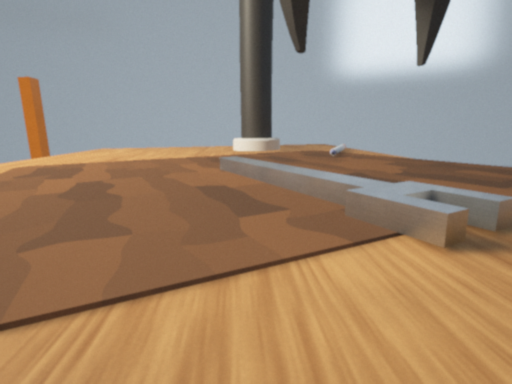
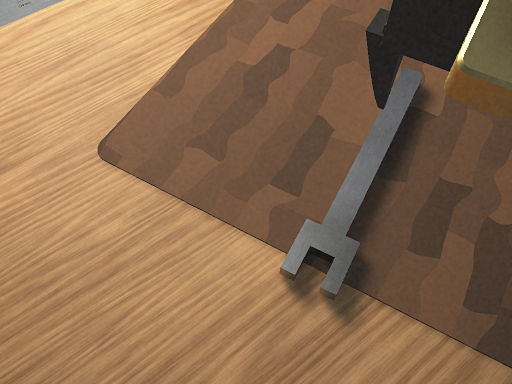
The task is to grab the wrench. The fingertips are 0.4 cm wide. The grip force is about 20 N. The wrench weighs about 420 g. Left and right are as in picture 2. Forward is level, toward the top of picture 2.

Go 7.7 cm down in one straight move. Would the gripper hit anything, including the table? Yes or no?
Yes
